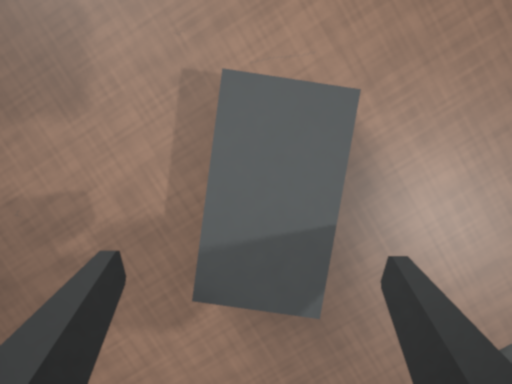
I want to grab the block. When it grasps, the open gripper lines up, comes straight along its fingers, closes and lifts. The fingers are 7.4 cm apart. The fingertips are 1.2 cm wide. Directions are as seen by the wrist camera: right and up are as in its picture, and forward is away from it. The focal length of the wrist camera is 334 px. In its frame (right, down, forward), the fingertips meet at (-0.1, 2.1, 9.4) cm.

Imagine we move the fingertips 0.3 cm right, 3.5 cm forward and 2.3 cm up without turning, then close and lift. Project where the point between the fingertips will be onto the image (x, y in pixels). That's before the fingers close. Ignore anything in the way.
(262, 186)

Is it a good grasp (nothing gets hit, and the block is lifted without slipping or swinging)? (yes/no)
yes
